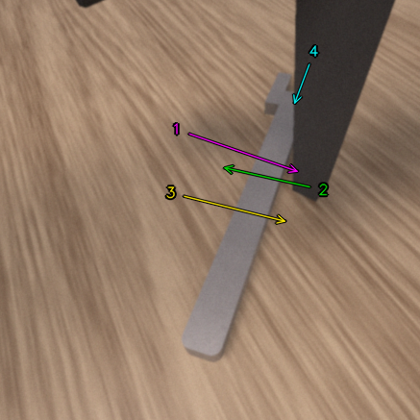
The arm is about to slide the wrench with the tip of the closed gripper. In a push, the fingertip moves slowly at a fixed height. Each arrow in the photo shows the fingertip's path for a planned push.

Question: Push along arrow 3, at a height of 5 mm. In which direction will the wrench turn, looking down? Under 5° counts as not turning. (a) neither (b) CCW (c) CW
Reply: b
